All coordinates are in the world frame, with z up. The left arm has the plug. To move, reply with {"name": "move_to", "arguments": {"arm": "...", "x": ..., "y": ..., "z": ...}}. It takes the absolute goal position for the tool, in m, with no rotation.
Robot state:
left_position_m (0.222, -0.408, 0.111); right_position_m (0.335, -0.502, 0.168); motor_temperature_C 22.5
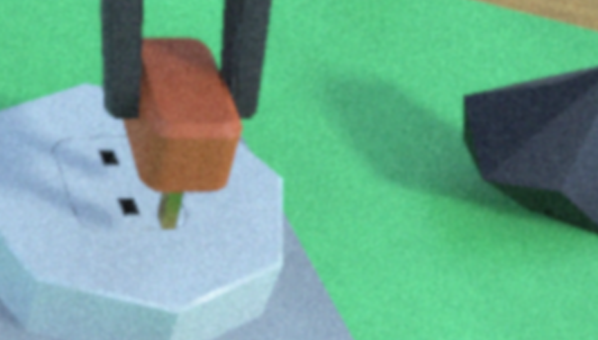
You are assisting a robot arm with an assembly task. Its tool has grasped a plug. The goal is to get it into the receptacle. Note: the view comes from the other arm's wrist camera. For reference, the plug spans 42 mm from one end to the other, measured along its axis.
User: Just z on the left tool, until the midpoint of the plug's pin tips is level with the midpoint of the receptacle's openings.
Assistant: {"name": "move_to", "arguments": {"arm": "left", "x": 0.222, "y": -0.408, "z": 0.103}}
